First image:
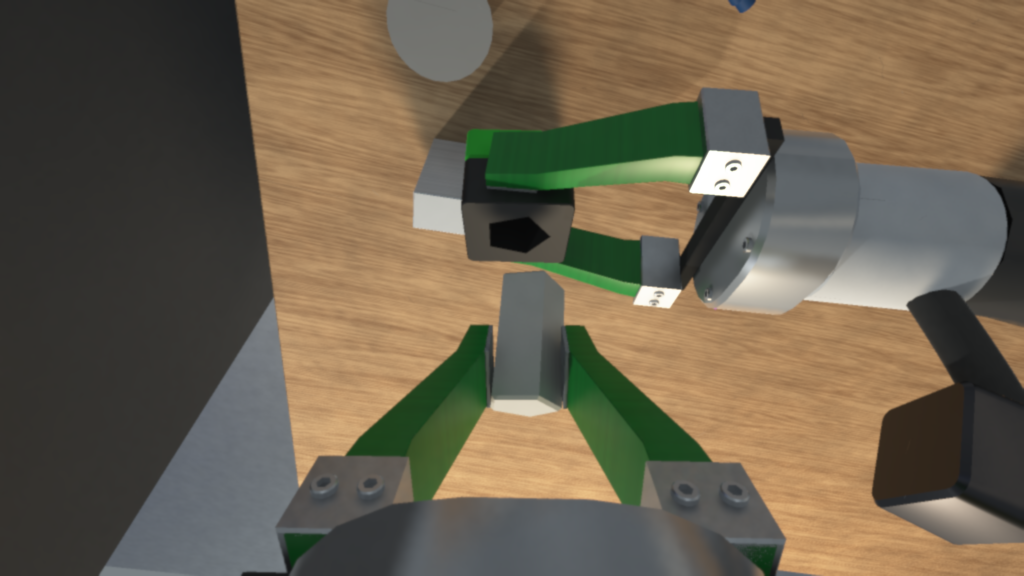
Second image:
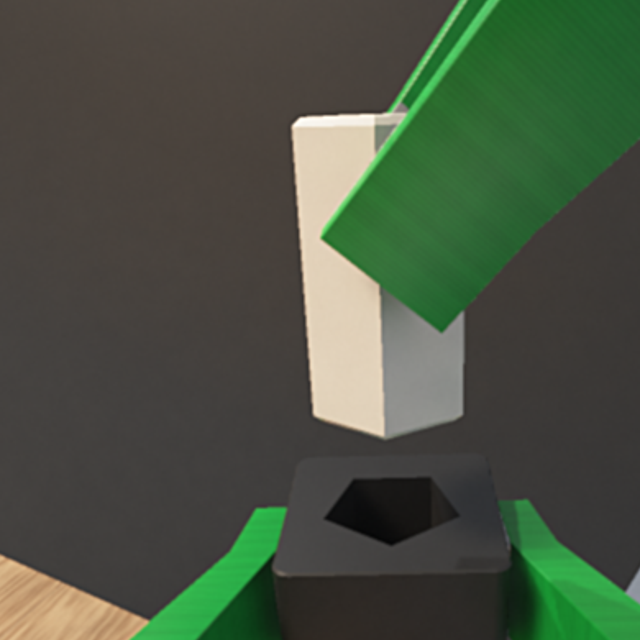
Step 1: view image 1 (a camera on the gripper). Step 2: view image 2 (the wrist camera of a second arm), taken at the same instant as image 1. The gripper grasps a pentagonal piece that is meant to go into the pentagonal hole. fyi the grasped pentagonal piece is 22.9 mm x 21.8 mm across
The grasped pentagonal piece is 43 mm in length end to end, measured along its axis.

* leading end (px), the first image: [530, 284]
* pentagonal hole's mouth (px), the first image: [516, 235]
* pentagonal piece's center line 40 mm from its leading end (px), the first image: [523, 397]
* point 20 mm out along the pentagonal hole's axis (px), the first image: [516, 283]
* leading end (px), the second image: [389, 412]
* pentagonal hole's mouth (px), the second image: [391, 505]
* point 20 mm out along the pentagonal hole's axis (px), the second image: [388, 402]
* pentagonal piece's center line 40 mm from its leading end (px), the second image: [381, 140]
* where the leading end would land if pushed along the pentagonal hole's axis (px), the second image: [393, 521]
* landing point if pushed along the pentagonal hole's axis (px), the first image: [530, 235]
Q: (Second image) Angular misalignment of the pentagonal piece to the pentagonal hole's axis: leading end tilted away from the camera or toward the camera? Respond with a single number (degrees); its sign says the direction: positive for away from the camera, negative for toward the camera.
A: -3.2
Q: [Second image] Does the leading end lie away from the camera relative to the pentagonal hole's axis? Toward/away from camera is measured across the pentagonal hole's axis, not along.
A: no
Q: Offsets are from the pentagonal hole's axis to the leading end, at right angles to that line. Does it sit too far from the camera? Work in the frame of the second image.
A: No.
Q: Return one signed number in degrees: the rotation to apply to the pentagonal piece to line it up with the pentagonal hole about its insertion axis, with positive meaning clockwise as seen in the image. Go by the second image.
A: -2.7
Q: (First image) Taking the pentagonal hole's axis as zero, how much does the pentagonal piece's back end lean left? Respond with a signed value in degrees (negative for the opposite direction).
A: +3.2
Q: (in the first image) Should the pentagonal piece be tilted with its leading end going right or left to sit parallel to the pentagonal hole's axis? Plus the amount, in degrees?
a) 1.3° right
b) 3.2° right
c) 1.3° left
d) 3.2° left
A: d
